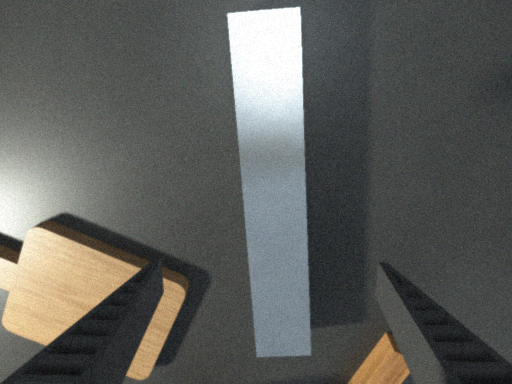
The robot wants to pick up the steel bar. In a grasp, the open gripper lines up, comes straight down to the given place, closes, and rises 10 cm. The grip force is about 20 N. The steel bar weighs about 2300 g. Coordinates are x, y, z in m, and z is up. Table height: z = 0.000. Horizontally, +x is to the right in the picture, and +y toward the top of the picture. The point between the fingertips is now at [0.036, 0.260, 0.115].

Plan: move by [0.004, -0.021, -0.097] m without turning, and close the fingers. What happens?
It swings in the fingers, since they grip too far from its center of mass.

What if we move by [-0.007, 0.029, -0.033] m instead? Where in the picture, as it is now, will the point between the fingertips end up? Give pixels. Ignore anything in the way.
[255, 193]

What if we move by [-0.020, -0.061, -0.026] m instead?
[232, 347]

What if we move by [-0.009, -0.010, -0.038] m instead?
[252, 258]

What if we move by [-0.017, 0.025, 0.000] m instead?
[230, 226]
